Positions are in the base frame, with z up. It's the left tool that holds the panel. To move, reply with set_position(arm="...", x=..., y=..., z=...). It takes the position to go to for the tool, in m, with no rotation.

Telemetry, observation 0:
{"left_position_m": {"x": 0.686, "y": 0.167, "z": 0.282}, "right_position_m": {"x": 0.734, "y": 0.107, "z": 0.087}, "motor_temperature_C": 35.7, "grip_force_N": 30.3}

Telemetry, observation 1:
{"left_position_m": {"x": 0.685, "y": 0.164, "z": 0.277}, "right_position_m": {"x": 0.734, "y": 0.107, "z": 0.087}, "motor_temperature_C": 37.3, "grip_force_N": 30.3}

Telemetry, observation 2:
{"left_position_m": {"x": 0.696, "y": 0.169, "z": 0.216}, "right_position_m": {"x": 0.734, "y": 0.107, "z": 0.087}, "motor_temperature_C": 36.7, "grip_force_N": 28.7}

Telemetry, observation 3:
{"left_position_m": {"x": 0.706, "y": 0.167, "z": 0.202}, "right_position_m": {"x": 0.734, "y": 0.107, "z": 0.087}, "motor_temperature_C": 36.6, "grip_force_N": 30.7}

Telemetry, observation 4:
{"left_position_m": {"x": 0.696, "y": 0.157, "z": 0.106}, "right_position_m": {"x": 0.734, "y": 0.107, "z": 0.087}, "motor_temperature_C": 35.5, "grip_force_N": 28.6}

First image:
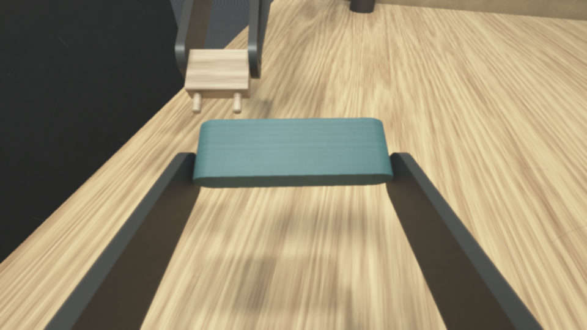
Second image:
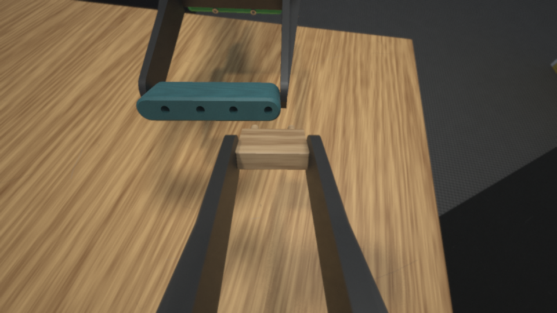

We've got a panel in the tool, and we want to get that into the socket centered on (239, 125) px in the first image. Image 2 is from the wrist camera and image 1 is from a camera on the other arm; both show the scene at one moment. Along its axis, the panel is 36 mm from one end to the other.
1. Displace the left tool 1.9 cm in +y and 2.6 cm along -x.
set_position(arm="left", x=0.670, y=0.176, z=0.106)
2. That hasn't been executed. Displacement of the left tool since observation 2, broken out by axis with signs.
{"x": 0.000, "y": -0.012, "z": -0.110}
